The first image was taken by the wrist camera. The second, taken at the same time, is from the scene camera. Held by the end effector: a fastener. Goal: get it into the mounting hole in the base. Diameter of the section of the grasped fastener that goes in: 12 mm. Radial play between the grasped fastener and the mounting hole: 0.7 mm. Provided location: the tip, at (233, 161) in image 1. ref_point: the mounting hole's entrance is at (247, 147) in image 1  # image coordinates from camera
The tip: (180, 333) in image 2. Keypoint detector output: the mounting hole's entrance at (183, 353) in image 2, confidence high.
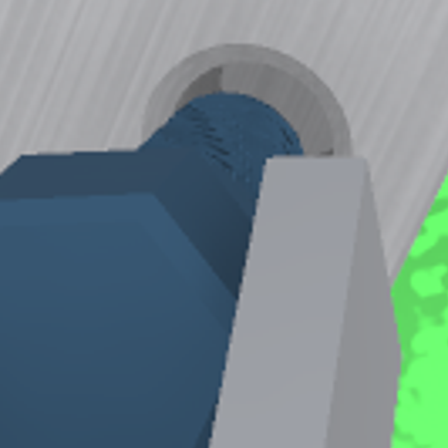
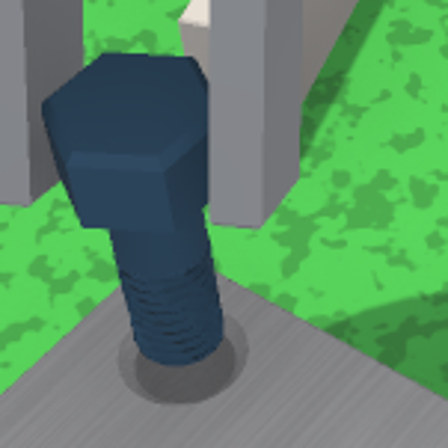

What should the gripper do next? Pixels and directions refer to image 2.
It's lined up and straight, so guide it straight in.
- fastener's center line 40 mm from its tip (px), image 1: (81, 353)
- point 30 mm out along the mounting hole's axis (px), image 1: (151, 270)
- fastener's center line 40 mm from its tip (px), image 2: (131, 104)
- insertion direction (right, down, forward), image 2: [0.02, 0.61, 0.79]
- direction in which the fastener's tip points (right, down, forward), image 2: [0.01, 0.62, 0.79]
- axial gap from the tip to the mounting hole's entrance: 4.2 mm
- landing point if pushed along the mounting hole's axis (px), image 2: (184, 353)
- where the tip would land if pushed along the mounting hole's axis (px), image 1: (244, 147)

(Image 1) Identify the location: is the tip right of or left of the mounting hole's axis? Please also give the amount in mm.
left, 0.2 mm
